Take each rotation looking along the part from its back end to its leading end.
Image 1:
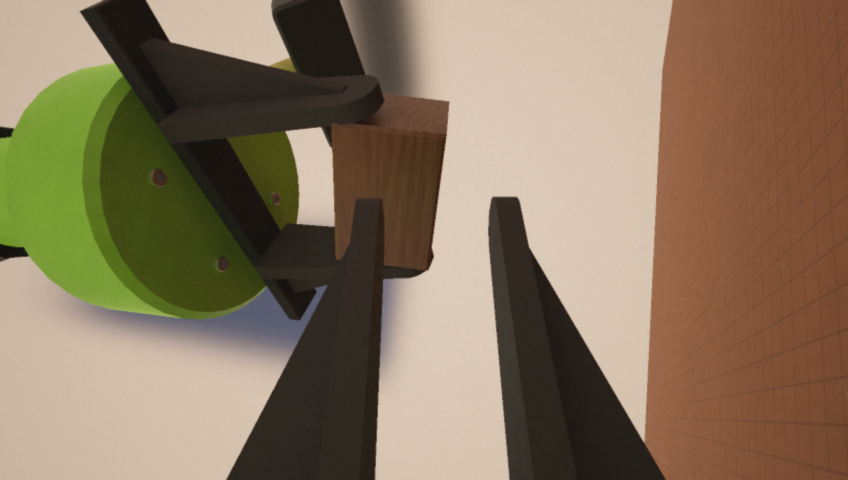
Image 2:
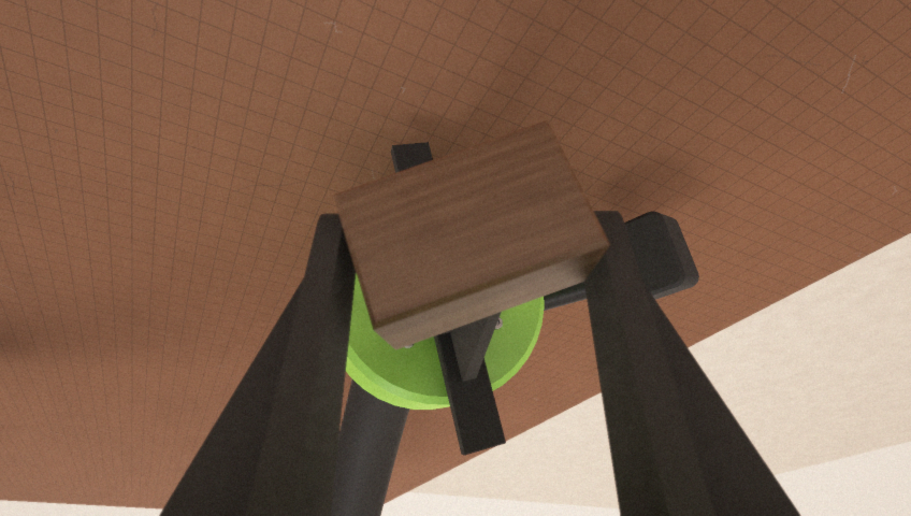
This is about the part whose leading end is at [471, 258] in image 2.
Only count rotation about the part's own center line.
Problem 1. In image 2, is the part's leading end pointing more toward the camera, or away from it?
away
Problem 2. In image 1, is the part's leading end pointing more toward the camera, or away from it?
toward
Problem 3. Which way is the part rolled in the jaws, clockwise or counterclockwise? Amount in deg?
counterclockwise, 19 deg
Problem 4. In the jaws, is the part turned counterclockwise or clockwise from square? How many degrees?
counterclockwise, 19 deg
